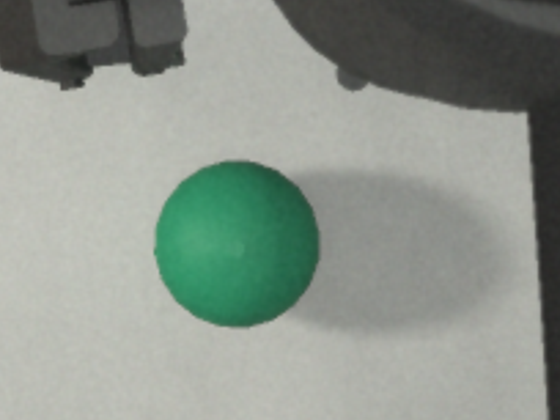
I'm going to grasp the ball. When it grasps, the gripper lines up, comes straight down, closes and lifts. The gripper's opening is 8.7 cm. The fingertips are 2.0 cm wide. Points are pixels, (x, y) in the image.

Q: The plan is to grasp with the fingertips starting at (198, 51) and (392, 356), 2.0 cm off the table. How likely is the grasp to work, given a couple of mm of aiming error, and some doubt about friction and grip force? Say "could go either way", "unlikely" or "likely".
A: could go either way
